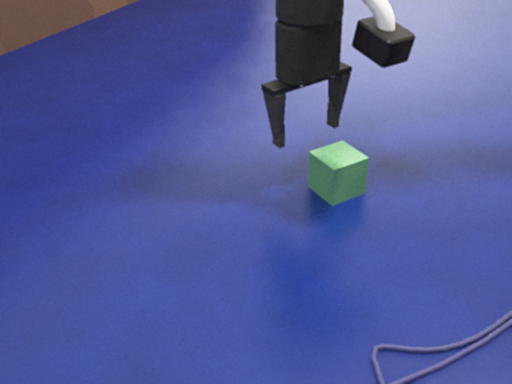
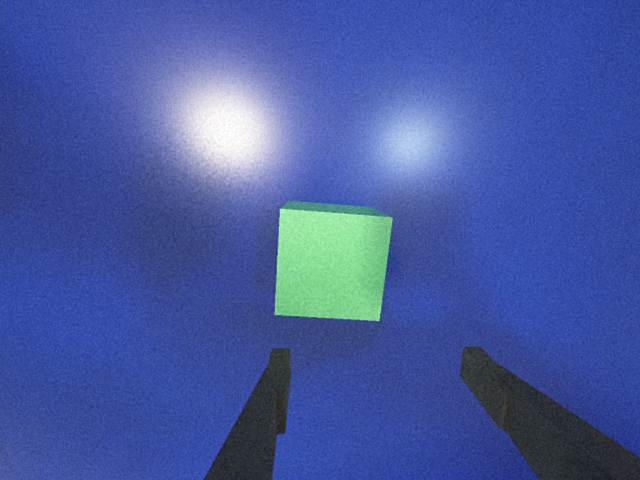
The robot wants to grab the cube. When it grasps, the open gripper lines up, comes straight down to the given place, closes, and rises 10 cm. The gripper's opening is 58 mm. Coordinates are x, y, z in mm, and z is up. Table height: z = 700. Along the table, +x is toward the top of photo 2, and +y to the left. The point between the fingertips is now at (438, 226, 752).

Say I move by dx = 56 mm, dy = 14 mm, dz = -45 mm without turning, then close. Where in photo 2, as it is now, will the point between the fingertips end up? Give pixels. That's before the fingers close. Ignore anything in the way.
(329, 190)

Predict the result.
A finger catches its edge, and pushes it aside.

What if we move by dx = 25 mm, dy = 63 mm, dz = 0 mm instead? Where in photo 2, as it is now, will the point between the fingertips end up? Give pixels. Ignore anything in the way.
(181, 293)

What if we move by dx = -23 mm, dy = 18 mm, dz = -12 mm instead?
(322, 397)
